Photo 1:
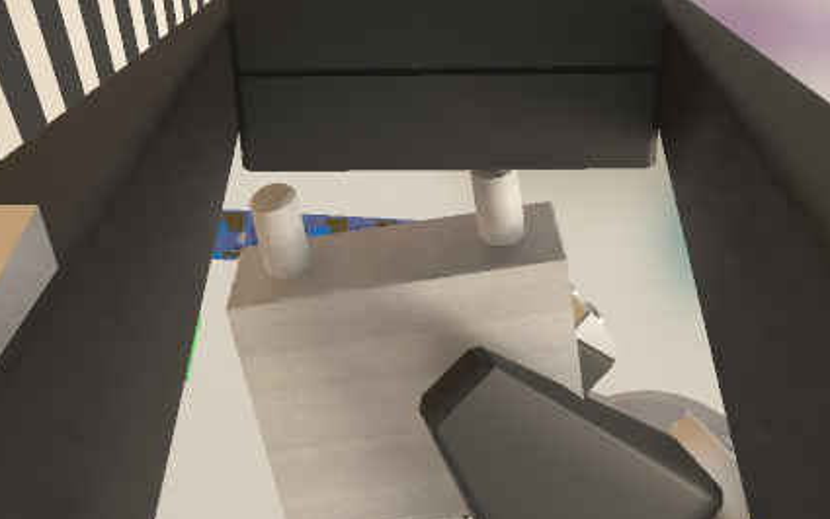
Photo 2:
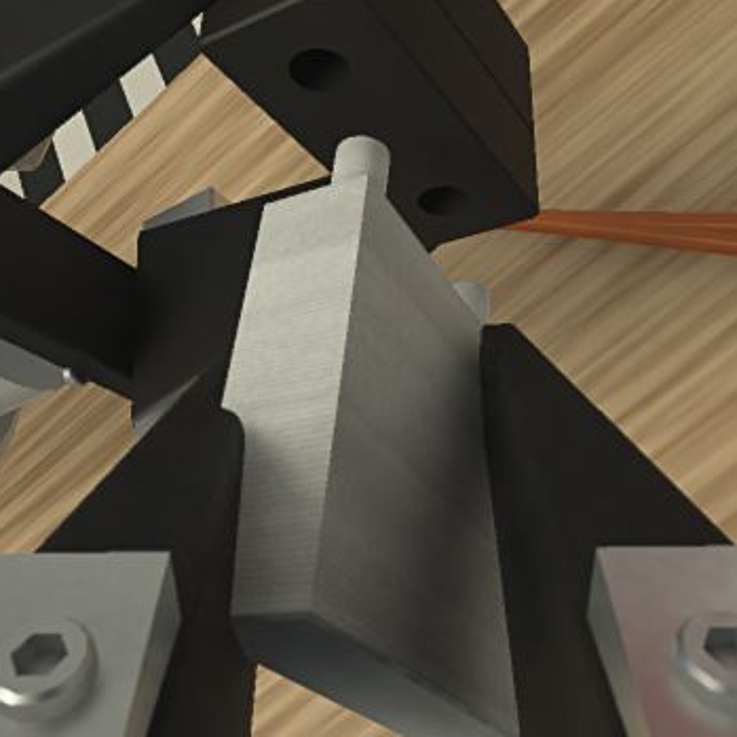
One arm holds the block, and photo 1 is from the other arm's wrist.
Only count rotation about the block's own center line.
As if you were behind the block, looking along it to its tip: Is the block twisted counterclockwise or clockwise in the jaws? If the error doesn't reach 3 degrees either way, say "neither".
Counterclockwise
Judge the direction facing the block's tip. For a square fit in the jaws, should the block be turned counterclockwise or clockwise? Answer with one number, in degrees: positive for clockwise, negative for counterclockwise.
-28
